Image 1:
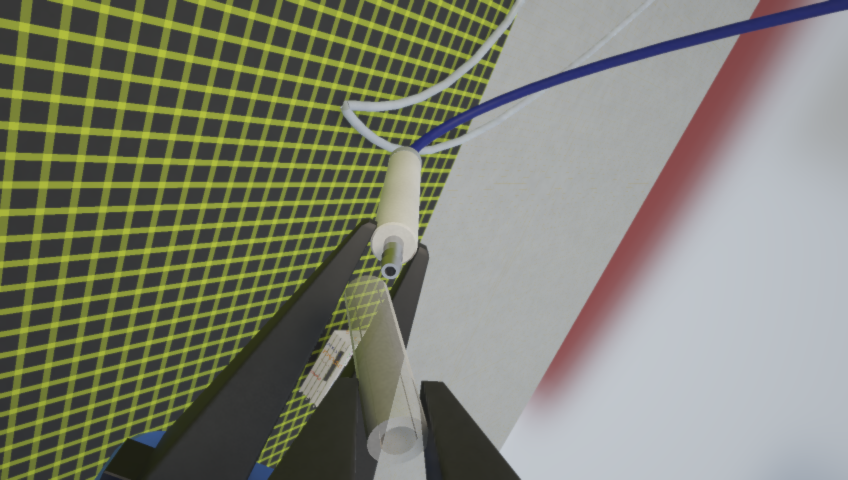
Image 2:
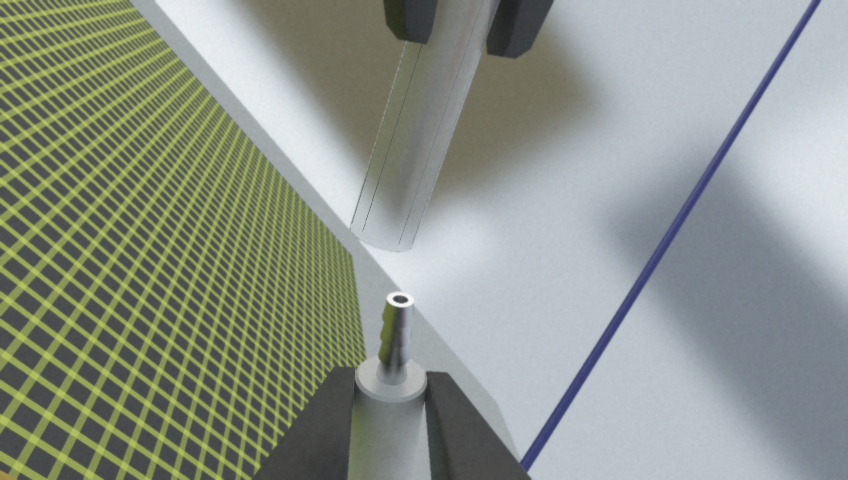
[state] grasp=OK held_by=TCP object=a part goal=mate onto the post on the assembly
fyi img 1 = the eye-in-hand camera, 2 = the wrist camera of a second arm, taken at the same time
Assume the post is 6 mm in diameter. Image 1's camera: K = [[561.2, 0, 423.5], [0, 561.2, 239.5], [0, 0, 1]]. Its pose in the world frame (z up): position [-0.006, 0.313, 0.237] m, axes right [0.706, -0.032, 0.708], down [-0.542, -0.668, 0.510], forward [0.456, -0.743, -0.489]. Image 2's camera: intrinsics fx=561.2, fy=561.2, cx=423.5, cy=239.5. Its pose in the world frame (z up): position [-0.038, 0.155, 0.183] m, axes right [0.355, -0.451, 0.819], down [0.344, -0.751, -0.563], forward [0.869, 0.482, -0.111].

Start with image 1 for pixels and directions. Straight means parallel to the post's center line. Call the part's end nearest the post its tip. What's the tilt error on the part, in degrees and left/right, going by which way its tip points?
12.5° left
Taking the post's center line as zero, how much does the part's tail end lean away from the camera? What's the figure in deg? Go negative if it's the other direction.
0.5
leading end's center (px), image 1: [366, 294]
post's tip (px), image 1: [390, 271]
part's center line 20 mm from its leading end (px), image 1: [377, 343]
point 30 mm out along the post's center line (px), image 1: [381, 334]
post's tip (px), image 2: [400, 299]
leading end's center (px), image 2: [380, 237]
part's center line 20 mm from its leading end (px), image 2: [419, 120]
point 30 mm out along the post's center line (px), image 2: [419, 135]
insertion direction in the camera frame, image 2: [-0.12, 0.89, 0.43]
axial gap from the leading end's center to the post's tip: 1.29 cm
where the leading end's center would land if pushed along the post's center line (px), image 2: [374, 303]
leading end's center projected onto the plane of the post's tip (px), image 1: [371, 270]
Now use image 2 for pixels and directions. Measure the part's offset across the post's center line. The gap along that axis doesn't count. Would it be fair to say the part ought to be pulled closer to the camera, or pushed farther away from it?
pushed
